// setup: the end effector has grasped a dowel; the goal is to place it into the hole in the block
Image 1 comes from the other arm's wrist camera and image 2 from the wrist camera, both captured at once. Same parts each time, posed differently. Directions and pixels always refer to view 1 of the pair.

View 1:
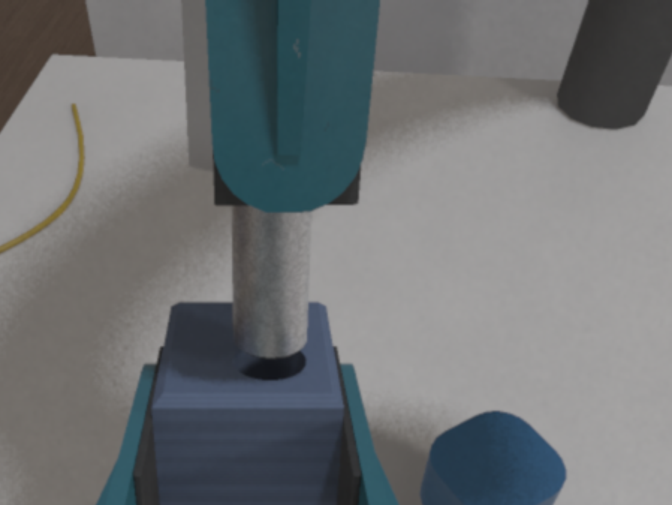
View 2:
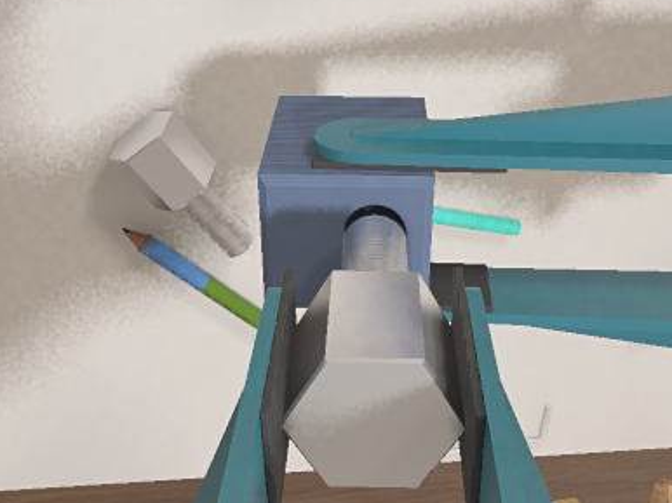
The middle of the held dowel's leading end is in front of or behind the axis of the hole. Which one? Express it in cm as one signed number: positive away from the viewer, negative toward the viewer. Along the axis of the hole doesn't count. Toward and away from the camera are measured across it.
0.00

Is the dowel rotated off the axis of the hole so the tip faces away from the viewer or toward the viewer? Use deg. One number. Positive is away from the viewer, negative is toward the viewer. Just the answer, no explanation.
0

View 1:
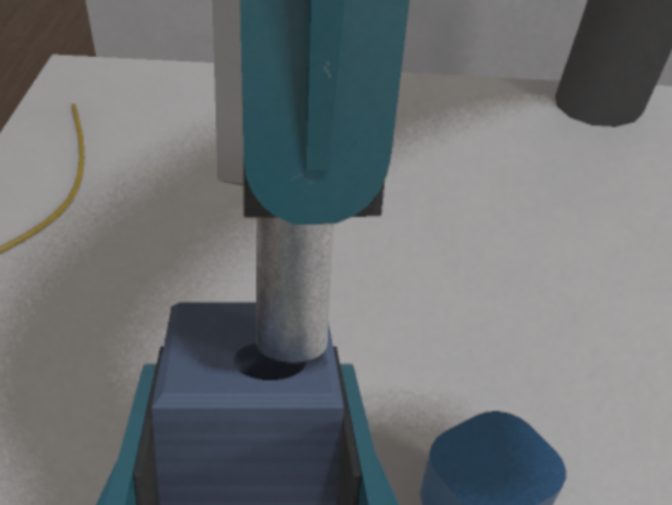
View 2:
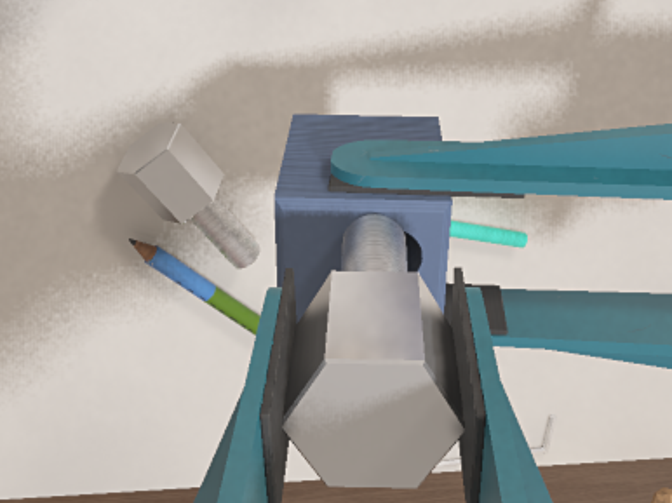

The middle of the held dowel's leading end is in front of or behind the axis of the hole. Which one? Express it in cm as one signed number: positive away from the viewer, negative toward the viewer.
0.37

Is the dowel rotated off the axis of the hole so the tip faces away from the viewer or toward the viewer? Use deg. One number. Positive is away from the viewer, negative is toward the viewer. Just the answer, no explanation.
0
